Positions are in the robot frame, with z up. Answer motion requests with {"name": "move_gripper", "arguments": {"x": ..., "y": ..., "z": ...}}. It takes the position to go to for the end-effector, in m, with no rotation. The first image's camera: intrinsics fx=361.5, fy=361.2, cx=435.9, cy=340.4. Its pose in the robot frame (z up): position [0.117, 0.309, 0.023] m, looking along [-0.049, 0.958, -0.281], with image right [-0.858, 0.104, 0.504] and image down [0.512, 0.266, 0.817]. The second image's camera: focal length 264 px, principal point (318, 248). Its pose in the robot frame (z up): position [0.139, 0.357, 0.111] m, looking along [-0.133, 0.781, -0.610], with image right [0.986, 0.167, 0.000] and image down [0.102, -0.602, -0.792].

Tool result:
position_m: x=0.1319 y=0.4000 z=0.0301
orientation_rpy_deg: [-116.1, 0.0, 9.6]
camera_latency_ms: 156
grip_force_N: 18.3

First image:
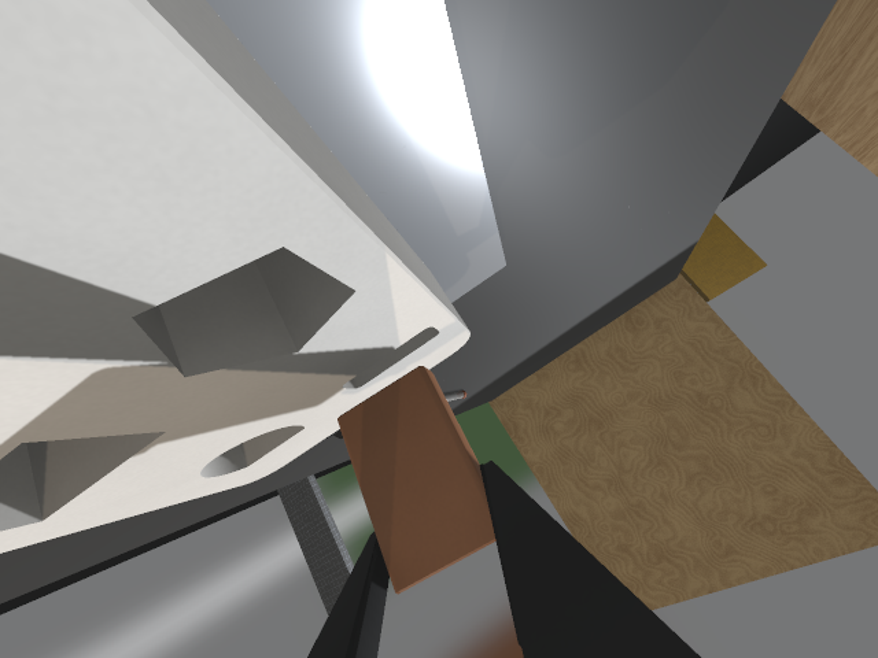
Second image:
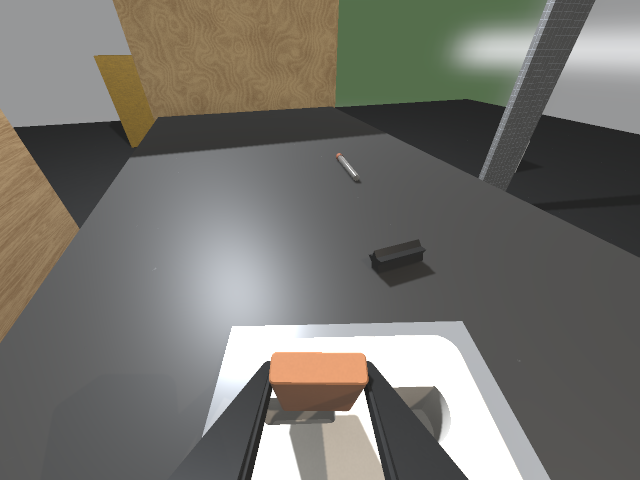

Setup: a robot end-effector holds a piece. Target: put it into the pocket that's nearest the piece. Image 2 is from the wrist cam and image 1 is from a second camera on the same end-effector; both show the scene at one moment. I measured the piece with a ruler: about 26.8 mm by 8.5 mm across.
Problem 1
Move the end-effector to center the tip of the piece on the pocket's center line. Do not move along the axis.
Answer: {"name": "move_gripper", "arguments": {"x": 0.1256, "y": 0.3974, "z": 0.0301}}
